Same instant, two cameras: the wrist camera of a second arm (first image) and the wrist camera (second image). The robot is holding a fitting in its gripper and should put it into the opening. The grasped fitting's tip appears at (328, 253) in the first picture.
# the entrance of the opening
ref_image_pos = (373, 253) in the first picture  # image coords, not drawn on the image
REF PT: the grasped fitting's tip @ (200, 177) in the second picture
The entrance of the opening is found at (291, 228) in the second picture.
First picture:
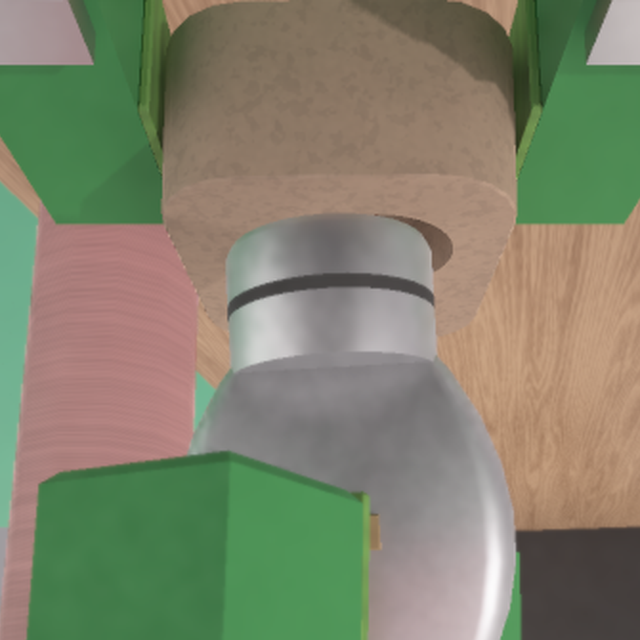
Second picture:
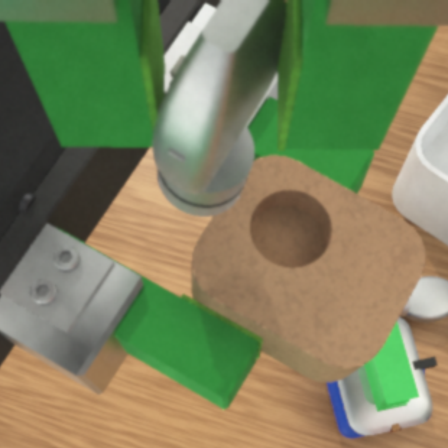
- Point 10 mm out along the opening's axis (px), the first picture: (374, 350)
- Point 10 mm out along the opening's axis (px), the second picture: (300, 203)
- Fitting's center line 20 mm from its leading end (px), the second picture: (216, 107)
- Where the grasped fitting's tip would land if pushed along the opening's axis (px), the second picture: (199, 199)
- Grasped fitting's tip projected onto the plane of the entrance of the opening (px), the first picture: (328, 150)

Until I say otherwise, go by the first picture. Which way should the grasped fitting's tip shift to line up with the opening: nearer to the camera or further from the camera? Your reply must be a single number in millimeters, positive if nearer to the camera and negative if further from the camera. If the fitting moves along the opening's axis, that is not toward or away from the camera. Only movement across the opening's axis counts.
-18.0

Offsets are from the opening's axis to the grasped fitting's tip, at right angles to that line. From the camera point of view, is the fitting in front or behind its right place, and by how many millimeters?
In front, 18.0 mm

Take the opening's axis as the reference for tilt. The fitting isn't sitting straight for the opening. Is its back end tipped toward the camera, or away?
Away

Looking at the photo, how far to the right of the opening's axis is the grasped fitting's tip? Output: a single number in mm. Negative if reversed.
-4.0

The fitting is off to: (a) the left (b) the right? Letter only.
a
